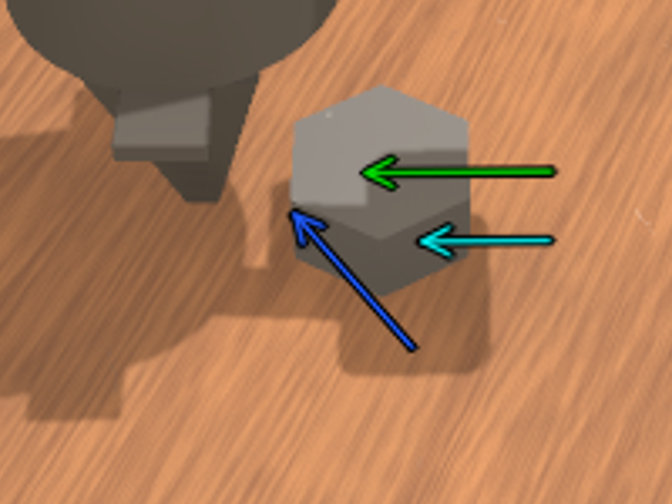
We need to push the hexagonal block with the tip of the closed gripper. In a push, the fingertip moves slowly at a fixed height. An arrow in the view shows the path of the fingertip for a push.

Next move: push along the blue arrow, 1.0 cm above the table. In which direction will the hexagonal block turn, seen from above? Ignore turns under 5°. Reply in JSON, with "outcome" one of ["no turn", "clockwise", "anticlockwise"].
{"outcome": "clockwise"}
